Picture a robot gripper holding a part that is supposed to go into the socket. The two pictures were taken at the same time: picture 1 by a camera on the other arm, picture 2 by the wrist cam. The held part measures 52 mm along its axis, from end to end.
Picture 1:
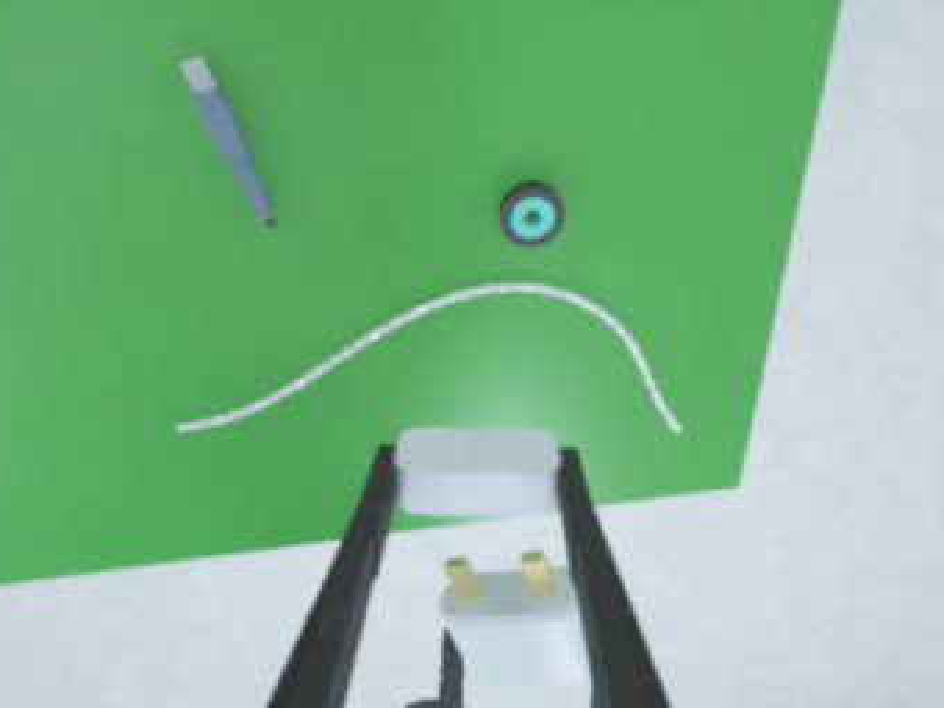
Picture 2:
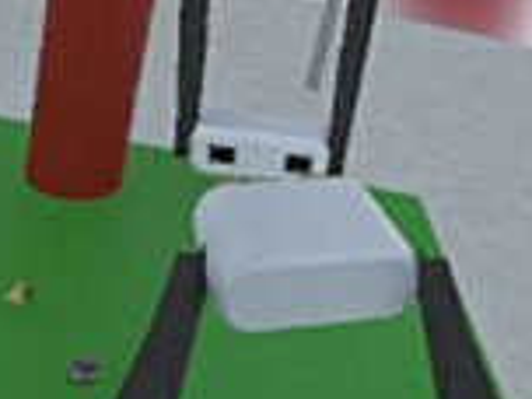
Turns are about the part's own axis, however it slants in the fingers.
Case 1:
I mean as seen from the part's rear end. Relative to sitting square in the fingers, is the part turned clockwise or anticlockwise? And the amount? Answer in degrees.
clockwise, 3 deg
